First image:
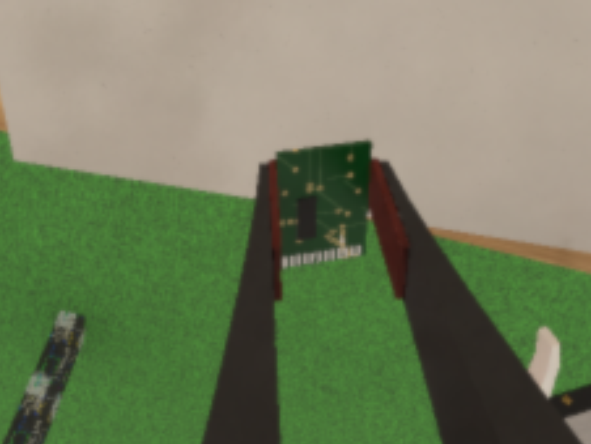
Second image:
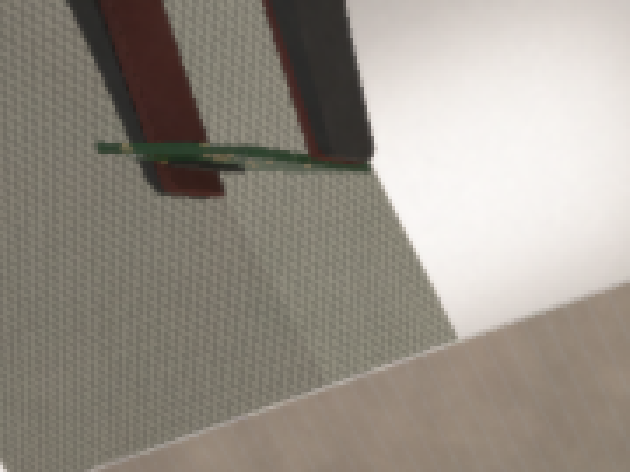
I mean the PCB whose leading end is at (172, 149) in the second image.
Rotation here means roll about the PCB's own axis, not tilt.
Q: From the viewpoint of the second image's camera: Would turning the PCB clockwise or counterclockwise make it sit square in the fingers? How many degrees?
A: counterclockwise, 11 degrees
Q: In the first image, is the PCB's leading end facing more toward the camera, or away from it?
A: away
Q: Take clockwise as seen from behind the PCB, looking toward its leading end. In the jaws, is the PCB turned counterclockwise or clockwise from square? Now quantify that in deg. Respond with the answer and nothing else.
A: counterclockwise, 11 degrees
